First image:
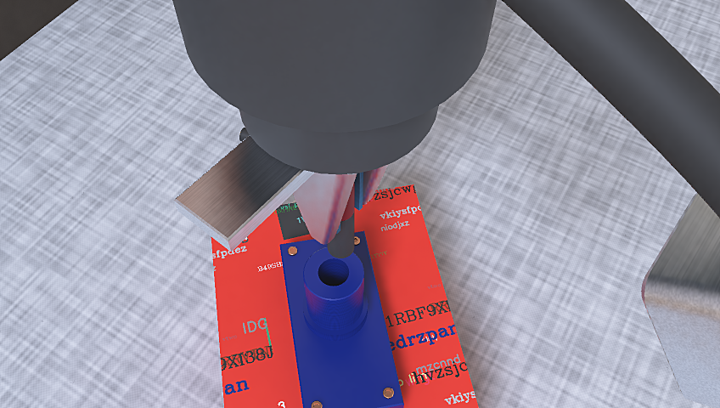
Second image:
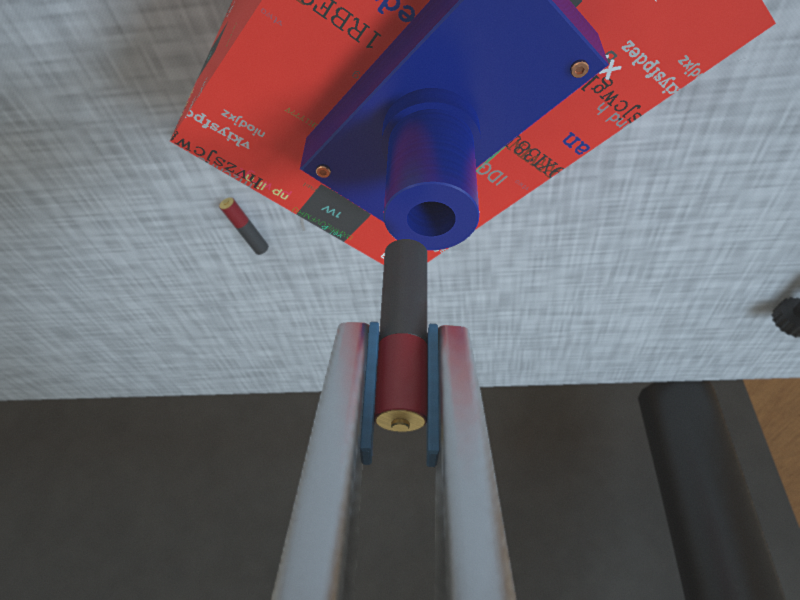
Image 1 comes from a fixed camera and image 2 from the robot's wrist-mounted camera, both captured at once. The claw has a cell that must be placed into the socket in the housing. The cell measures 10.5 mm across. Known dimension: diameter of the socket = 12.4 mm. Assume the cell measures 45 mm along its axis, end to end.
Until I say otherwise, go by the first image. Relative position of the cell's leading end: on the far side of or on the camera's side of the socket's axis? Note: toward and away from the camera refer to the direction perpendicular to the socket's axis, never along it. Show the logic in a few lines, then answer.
The first image: tip at (340, 247), socket at (333, 272)
The second image: tip at (406, 252), socket at (431, 219)
Let g be the gap along the axis, d the offset away from the first image's camera, and s the offset to the right in the first image
s ≈ 3.3 mm
In the first image it looks 9.5 mm out along the axis: 0.47 g + 0.88 d - 0.01 s = 9.5
In the second image it looks 7.9 mm out along the axis: 0.71 g + 0.44 d - 0.55 s = 7.9
Solving: g = 10.4 mm, d = 5.3 mm
So: Far side
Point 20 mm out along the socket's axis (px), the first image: (332, 246)
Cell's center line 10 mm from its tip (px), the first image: (340, 233)
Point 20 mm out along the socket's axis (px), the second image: (431, 281)
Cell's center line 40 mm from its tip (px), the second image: (401, 402)
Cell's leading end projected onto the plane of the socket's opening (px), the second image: (407, 221)
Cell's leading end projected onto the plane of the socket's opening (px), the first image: (341, 260)
